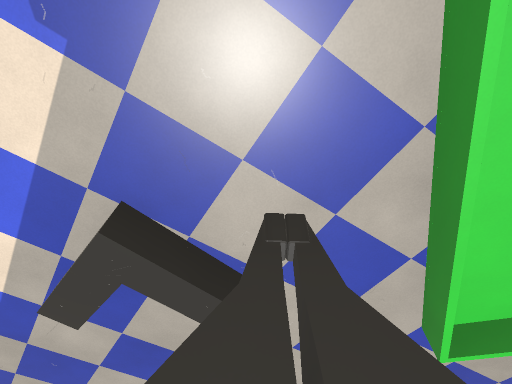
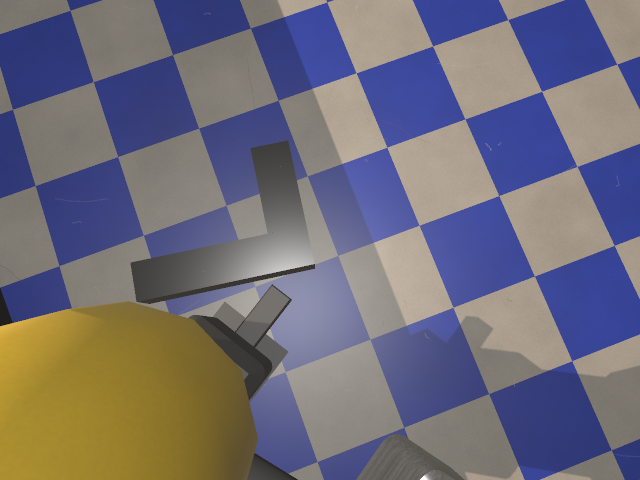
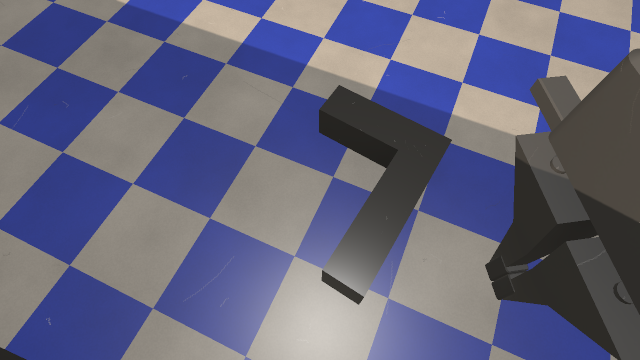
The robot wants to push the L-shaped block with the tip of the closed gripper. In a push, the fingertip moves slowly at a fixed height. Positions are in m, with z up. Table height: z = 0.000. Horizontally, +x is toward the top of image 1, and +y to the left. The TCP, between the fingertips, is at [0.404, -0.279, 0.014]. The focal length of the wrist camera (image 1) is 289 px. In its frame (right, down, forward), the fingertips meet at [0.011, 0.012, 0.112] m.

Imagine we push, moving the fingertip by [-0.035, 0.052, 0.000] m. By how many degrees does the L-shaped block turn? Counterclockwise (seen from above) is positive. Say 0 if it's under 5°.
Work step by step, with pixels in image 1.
The push goes from [284, 222] to [166, 281].
In image 1, it goes mostly left.
The center of mass is at [155, 280]. Projected to the push's height, it's at [152, 286].
The push's line passes through the center of mass.
Pushing left, through the center of mass, slides it with almost no turn.
Answer: 0
